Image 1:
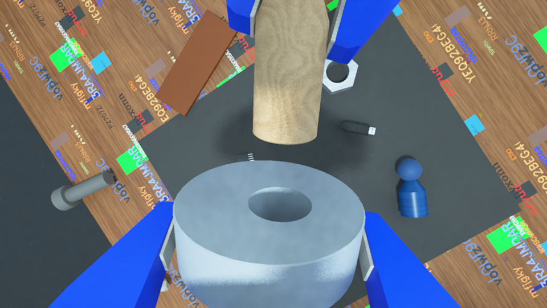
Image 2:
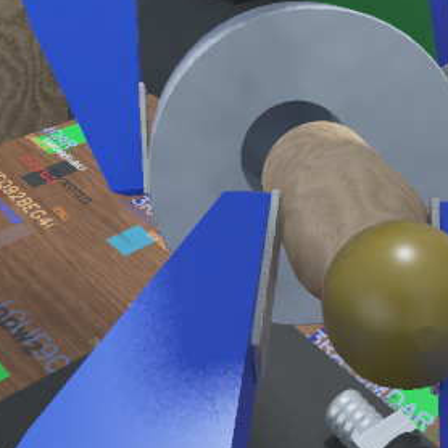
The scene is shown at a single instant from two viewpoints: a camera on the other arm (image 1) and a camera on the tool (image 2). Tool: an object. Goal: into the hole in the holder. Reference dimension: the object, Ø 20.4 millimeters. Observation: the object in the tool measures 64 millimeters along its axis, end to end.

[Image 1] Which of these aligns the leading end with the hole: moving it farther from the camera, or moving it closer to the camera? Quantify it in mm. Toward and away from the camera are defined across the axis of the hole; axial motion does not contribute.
farther, 2.4 mm
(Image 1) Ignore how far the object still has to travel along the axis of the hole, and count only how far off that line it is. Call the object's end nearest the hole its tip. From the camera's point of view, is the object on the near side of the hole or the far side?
The near side.
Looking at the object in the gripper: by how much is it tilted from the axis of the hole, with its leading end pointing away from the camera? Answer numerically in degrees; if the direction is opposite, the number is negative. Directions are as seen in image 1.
0
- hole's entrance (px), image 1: x=279, y=202
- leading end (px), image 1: x=284, y=133
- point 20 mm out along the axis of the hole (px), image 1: x=283, y=152
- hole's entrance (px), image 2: x=296, y=155
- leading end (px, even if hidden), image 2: x=318, y=177
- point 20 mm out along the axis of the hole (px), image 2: x=311, y=179
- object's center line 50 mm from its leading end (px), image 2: x=391, y=284
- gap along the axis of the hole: 27.4 mm
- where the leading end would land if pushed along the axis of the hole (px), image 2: x=296, y=144
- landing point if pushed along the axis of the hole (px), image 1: x=279, y=206
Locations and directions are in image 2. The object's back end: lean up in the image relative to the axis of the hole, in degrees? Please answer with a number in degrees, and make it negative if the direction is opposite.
0
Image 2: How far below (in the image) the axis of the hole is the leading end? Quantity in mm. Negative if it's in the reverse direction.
-2.4
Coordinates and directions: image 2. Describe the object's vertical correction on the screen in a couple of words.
Move it down
